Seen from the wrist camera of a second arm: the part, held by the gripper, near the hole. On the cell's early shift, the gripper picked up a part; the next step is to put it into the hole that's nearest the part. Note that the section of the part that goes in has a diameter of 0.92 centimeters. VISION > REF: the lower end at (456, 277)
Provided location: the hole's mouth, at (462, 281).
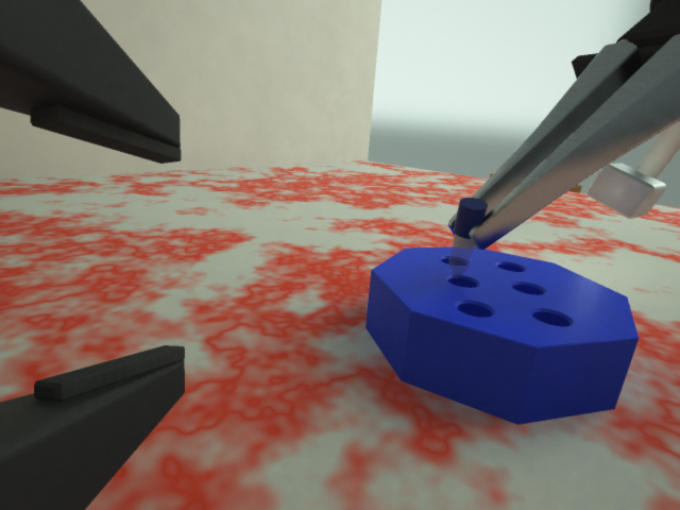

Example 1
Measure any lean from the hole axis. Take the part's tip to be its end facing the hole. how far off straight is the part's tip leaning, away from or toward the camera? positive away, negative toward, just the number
+15°
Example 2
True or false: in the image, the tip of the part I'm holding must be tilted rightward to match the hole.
True
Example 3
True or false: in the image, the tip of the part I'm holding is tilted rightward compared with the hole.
False
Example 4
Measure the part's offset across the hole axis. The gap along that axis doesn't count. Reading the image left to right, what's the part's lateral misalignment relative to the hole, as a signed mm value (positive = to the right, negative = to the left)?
-3.2 mm
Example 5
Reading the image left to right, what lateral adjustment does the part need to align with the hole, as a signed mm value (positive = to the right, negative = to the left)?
+3.2 mm
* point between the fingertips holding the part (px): (463, 236)
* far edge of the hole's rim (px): (463, 276)
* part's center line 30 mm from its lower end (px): (470, 218)
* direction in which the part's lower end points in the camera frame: [-0.04, 0.83, 0.55]
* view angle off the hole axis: 70 deg
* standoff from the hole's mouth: 1.4 mm
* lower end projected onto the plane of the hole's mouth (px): (455, 280)
